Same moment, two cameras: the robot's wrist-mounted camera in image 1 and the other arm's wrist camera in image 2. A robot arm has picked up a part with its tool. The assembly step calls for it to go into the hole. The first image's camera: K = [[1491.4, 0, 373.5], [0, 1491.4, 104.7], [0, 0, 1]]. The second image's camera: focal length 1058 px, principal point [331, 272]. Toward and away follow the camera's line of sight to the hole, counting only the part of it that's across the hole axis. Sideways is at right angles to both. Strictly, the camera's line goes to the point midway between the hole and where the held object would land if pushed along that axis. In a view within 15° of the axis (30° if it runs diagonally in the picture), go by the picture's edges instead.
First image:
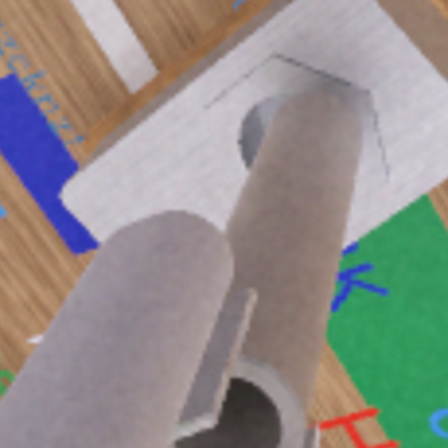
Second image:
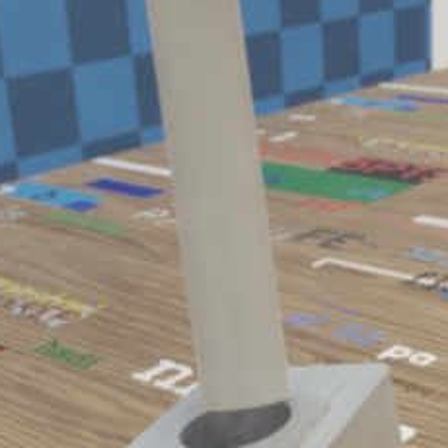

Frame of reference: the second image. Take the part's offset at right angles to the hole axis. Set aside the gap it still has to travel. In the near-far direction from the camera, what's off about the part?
It's too far from the camera.
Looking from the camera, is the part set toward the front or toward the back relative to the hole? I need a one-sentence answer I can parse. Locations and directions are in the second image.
It is set toward the back.
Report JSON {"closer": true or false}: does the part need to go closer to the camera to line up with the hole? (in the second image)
{"closer": true}
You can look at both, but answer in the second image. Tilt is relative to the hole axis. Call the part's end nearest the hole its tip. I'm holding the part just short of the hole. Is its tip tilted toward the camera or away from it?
Toward the camera.
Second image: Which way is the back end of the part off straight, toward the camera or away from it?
Away from the camera, by 13°.
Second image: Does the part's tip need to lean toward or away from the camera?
It needs to lean away from the camera.
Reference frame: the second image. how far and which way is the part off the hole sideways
3.2 mm right
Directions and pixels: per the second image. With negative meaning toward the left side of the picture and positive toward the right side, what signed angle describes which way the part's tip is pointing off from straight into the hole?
-6°
